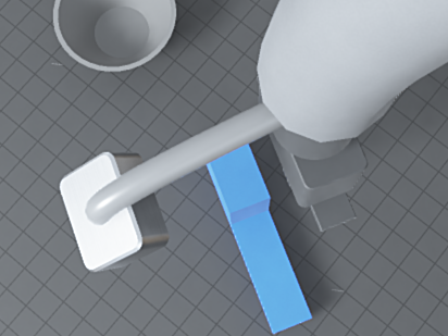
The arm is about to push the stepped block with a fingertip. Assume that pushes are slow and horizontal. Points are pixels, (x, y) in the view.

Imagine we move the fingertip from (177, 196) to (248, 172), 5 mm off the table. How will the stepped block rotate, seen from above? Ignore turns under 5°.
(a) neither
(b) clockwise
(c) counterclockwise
b
